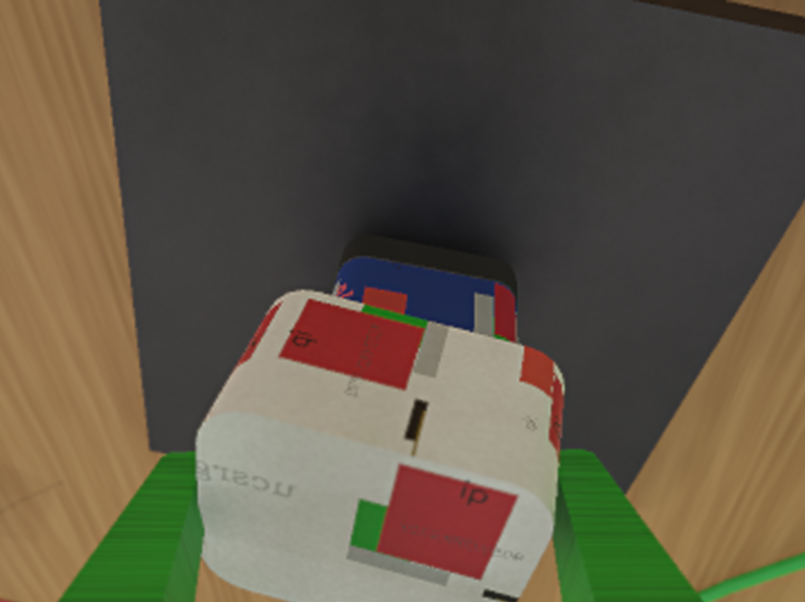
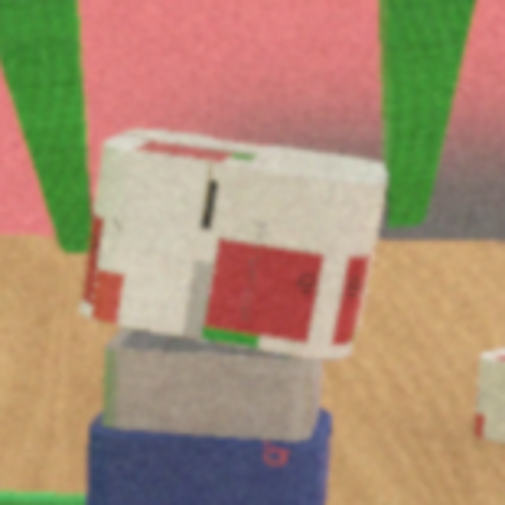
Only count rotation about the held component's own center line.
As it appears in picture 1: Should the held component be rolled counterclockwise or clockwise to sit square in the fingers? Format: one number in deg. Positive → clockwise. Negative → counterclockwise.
-9.6
